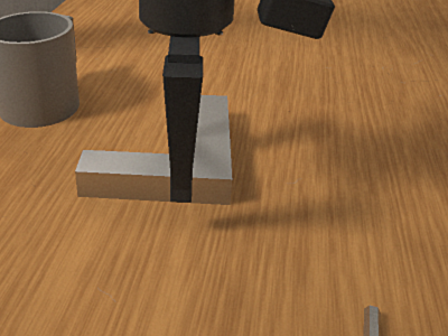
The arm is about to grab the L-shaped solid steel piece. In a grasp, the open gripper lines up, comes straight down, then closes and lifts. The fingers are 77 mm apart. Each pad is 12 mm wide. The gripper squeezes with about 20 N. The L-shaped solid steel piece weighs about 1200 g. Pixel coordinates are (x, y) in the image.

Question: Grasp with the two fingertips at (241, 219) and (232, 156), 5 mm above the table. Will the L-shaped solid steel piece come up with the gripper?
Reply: No.
